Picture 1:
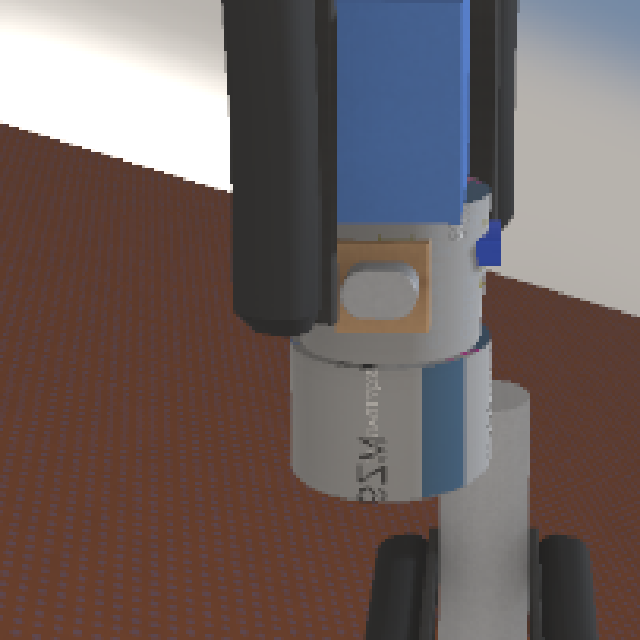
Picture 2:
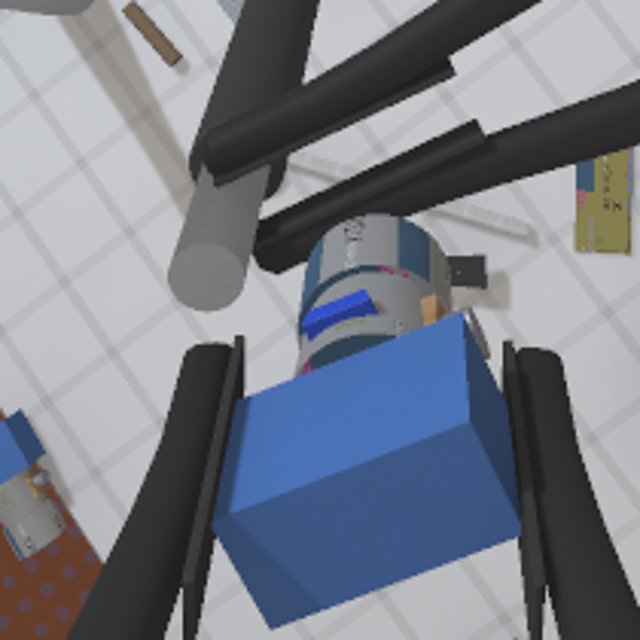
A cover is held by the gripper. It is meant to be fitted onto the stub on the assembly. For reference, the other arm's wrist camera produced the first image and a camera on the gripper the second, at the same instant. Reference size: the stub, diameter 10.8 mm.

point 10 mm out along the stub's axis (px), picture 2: (195, 318)
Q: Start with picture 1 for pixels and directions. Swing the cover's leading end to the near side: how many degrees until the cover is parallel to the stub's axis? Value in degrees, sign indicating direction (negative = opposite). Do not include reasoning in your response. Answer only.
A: 0
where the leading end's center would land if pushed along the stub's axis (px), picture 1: (391, 471)
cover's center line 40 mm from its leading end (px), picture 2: (370, 474)
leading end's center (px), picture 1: (391, 461)
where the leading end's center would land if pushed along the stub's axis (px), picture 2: (377, 275)
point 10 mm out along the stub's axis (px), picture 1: (485, 313)
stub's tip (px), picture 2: (206, 277)
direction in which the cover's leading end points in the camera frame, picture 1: [-0.01, 0.99, 0.12]
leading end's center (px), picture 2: (377, 279)
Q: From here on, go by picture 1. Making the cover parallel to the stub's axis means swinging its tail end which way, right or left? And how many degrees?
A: 0 deg
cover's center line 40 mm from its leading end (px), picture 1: (390, 74)
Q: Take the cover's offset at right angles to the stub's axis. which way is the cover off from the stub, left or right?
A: left
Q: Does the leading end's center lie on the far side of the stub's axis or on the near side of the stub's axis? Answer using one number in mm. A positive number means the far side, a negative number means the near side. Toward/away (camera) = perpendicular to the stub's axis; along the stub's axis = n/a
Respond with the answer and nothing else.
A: -21.6
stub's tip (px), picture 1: (484, 395)
